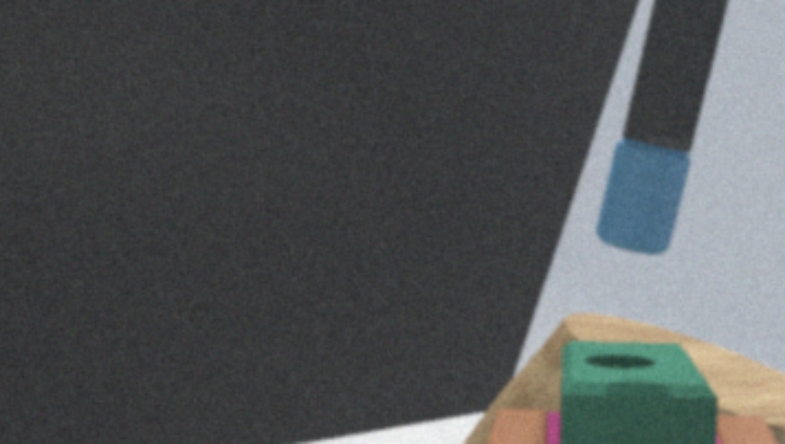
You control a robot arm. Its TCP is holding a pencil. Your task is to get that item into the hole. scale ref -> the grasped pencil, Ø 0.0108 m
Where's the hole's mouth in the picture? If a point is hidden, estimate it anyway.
[619, 361]

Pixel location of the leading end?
[630, 246]

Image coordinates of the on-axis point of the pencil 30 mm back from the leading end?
[682, 34]

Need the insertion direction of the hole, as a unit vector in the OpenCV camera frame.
[-0.02, 0.99, 0.13]

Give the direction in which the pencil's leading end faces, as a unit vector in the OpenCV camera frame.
[-0.21, 0.95, 0.22]

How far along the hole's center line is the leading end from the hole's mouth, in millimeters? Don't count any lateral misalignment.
20 mm

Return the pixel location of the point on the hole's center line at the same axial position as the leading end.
[623, 239]

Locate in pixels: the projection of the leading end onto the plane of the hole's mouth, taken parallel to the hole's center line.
[626, 380]

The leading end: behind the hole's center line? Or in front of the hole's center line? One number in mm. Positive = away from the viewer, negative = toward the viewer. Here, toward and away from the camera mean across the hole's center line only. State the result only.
-14

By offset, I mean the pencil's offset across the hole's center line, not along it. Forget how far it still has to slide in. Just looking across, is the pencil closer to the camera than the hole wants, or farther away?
closer

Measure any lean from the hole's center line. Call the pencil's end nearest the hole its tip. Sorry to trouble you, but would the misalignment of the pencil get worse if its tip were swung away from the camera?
Yes

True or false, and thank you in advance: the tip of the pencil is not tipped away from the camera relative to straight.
False

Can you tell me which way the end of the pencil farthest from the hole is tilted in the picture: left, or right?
Right
